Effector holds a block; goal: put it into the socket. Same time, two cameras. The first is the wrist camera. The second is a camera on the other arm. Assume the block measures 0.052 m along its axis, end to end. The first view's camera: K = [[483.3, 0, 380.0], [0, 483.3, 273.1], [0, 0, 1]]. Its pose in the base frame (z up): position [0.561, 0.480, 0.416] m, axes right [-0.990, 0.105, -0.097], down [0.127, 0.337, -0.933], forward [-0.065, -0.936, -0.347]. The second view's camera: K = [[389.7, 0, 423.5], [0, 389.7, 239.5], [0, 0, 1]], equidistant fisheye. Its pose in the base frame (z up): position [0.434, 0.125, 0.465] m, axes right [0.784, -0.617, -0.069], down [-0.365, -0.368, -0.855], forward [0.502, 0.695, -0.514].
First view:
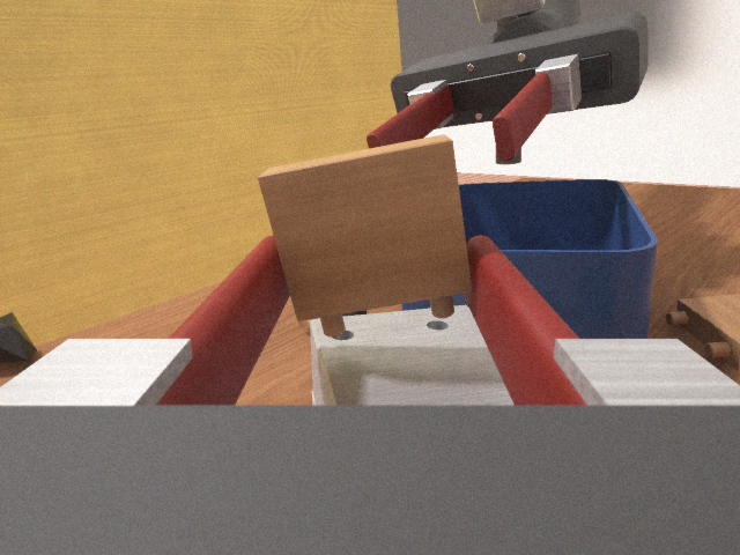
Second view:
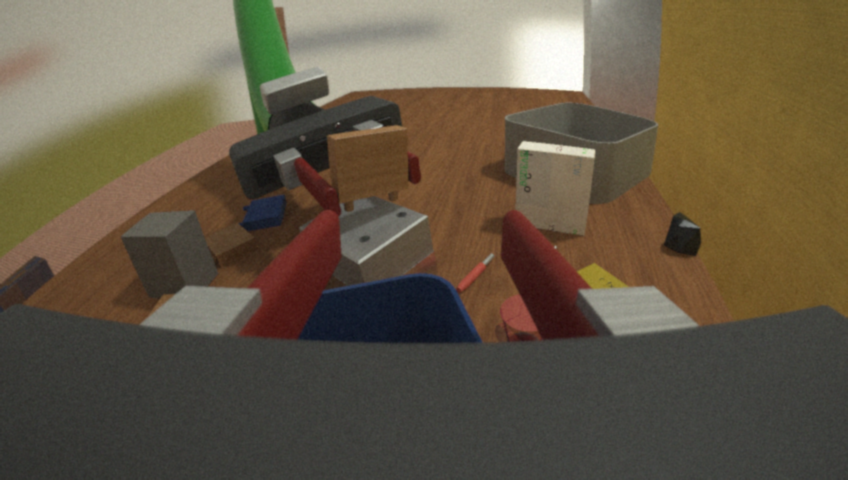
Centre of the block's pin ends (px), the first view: (388, 323)
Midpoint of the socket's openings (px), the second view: (383, 226)
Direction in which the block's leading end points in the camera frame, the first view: [0.18, 0.92, 0.36]
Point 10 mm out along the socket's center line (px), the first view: (391, 303)
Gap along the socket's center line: 10 mm
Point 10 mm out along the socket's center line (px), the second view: (380, 214)
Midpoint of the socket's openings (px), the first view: (391, 330)
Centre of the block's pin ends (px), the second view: (371, 204)
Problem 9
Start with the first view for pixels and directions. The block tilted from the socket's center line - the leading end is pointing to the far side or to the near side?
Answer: Far side
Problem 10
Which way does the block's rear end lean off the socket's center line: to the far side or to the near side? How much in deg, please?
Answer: Near side, 2.5°
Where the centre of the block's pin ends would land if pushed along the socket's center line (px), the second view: (374, 216)
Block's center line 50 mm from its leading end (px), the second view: (367, 134)
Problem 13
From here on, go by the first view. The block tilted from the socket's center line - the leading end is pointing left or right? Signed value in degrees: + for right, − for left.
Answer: 10.8
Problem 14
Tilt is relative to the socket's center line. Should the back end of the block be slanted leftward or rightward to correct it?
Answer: It should be slanted rightward.
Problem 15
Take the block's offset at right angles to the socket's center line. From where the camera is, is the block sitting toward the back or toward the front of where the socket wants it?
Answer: front
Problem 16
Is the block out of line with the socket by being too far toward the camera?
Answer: Yes
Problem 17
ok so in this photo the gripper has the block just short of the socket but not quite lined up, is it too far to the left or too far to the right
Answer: too far to the left
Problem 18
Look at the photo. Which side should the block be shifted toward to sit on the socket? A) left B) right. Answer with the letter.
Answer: B
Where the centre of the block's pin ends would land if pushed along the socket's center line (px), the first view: (388, 352)
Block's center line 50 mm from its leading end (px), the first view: (356, 162)
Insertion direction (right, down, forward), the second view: [0.14, 0.81, 0.57]
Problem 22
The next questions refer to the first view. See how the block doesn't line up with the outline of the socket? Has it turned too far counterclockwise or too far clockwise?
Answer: clockwise
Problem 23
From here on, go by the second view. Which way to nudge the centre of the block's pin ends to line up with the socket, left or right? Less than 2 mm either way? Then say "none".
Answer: Right
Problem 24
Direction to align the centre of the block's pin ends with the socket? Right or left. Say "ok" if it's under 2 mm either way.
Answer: Right
